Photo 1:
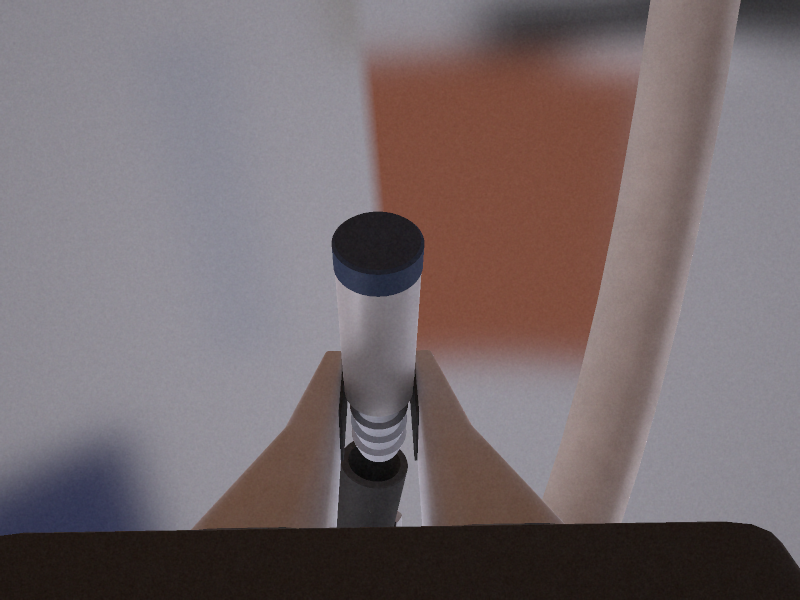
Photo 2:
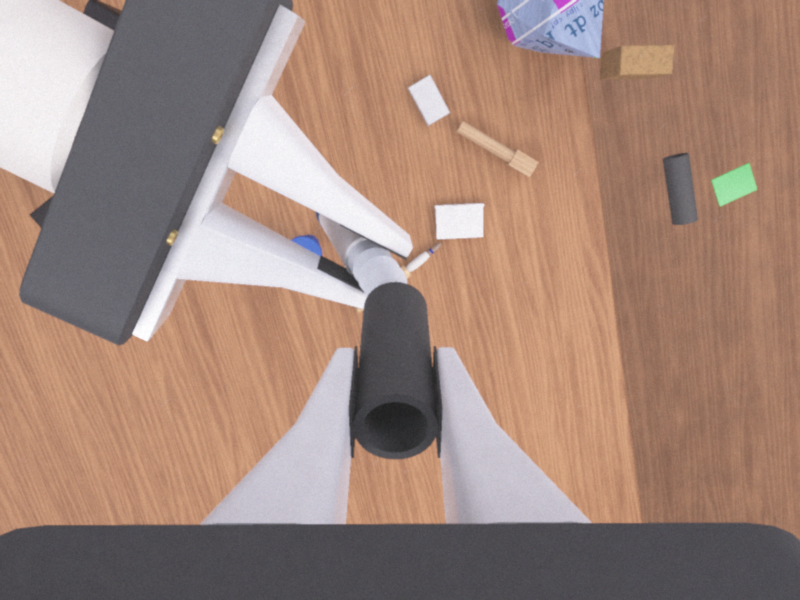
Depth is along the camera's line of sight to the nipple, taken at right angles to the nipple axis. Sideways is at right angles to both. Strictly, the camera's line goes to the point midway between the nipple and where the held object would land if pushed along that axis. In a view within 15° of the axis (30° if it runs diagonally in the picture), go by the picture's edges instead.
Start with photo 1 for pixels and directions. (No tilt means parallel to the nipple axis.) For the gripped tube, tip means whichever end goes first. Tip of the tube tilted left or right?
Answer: Right

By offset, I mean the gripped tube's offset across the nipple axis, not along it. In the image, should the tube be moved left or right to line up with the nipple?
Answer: Right

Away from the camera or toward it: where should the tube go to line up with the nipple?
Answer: Away from it

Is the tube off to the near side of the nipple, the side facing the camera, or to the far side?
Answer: near

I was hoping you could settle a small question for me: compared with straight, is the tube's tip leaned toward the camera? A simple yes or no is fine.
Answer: No

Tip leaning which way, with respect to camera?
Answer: Away from the camera.
